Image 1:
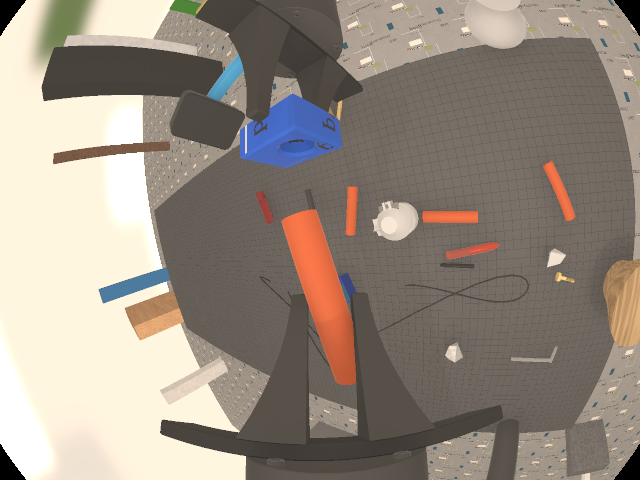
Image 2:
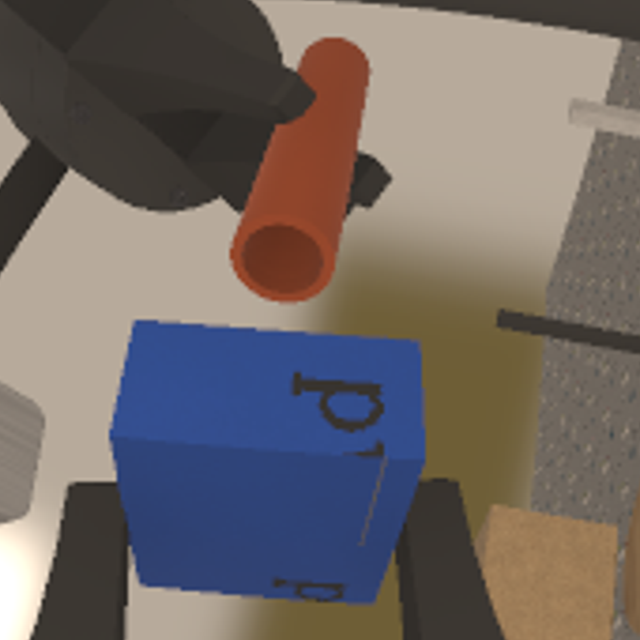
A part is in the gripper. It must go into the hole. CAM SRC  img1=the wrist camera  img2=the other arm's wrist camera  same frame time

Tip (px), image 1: (299, 216)
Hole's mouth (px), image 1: (297, 148)
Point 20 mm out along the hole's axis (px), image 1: (301, 192)
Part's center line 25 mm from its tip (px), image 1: (317, 272)
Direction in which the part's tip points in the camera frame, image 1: [-0.31, -0.95, 0.05]
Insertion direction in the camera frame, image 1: [-0.09, -1.00, 0.02]
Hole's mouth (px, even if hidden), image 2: (264, 440)
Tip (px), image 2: (282, 259)
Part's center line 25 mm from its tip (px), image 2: (304, 178)
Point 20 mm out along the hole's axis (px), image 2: (275, 321)
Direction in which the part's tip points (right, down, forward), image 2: [-0.21, 0.55, -0.81]
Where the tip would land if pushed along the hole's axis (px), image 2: (268, 429)
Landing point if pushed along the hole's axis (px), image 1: (293, 150)
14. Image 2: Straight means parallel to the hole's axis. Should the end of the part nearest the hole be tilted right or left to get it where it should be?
right
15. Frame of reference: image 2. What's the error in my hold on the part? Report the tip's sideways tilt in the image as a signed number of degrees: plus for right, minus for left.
-6°
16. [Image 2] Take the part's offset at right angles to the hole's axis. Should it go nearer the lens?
No
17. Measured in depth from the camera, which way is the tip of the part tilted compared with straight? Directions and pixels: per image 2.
Toward the camera
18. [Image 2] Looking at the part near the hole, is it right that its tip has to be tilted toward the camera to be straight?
No
